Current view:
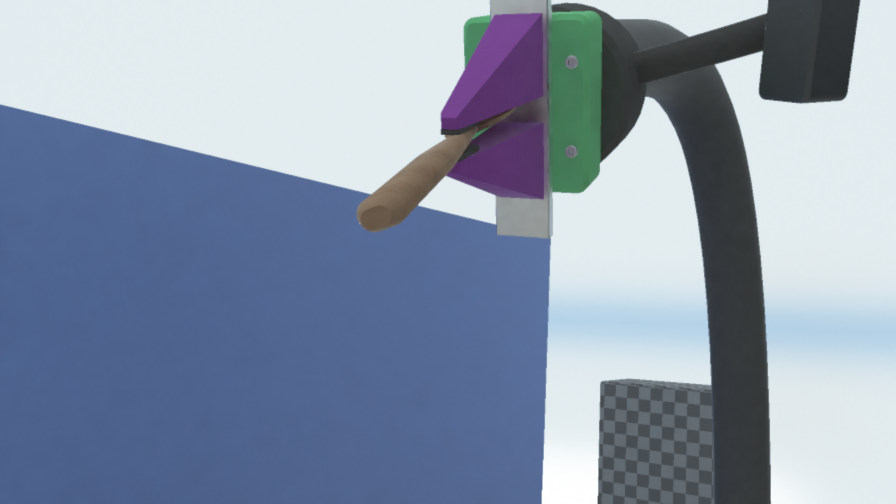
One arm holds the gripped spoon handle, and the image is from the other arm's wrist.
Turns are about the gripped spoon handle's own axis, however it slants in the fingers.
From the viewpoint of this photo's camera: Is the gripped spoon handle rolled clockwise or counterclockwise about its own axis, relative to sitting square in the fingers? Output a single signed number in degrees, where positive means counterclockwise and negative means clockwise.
+20.7
